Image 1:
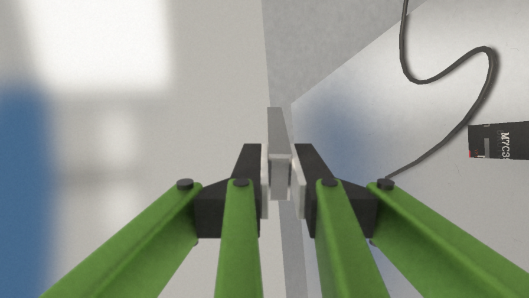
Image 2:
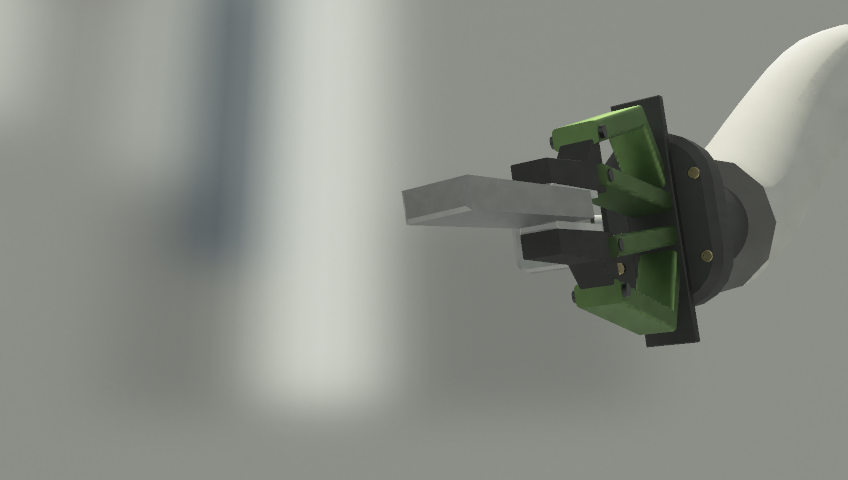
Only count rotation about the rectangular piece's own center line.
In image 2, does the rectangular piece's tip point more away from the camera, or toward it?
Toward
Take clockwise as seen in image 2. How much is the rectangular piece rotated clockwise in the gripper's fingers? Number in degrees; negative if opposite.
-1
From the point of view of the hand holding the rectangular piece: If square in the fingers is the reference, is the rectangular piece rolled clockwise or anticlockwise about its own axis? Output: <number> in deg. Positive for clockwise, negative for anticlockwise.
+1
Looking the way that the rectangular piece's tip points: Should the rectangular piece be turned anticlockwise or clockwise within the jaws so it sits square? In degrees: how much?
1° anticlockwise
